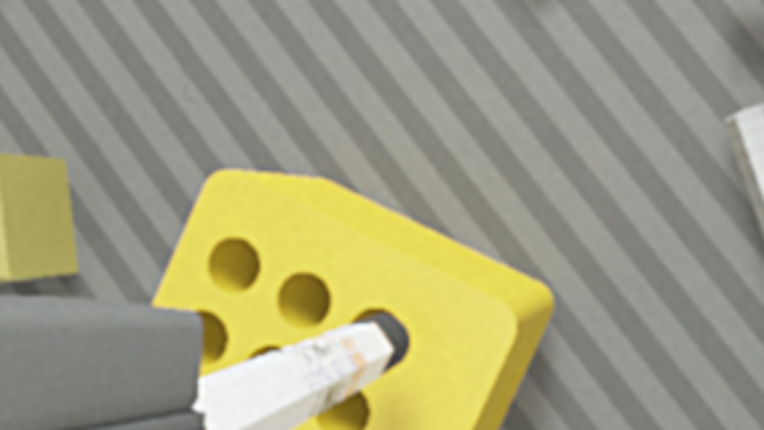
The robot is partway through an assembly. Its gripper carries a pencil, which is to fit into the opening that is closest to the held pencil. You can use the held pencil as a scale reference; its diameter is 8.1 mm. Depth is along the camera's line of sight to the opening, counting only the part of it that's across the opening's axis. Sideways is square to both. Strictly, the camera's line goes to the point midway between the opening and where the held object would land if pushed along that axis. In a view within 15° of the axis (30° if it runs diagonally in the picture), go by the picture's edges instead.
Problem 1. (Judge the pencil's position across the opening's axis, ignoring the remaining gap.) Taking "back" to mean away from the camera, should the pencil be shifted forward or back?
back

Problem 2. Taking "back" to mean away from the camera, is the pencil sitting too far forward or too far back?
too far forward

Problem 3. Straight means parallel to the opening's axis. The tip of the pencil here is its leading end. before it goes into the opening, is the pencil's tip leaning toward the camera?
no

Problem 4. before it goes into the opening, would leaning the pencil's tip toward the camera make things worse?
no
